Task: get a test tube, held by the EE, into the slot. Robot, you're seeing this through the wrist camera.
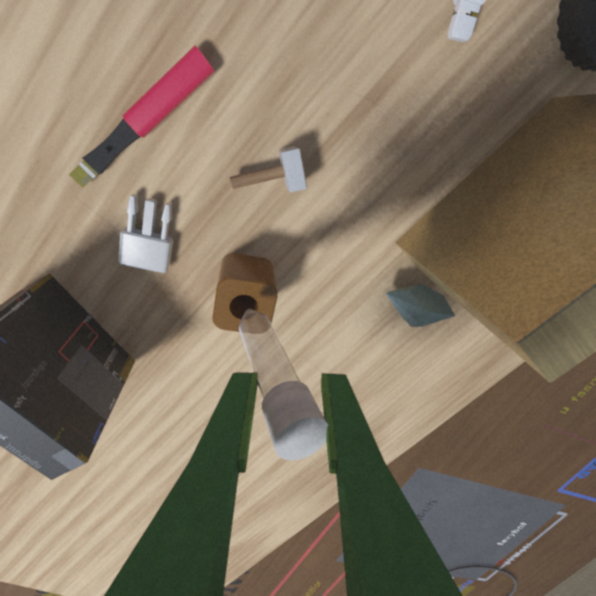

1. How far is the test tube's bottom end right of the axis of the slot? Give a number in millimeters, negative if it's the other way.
2.3

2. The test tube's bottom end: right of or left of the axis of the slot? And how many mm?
right, 2.3 mm

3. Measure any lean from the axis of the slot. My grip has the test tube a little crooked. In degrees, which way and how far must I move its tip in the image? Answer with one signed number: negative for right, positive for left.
-11.5°

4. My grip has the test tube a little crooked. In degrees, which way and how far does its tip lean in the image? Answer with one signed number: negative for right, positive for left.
11.5°

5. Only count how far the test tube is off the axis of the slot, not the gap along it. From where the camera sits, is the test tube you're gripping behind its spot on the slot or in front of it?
In front

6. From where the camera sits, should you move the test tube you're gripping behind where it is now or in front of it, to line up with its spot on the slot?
Behind

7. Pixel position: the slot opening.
[243, 307]

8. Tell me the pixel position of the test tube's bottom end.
[248, 312]

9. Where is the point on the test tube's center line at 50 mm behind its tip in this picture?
[280, 388]

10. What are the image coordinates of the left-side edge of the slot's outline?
[229, 307]

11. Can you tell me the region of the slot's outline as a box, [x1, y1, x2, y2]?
[229, 294, 258, 319]

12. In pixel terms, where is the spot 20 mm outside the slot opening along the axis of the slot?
[243, 330]

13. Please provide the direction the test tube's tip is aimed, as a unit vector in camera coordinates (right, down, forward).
[-0.33, -0.44, 0.84]

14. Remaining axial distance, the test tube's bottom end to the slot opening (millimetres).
10.3 mm

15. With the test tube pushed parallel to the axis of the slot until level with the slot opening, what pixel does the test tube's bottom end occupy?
[248, 301]
